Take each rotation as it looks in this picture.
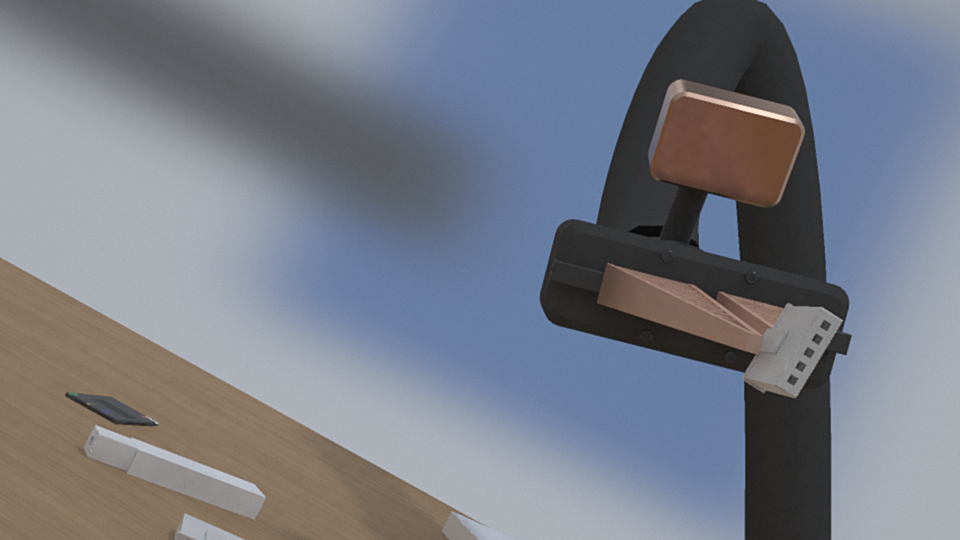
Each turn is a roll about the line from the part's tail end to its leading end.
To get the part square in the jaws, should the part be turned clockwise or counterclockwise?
counterclockwise
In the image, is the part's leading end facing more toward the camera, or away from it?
toward
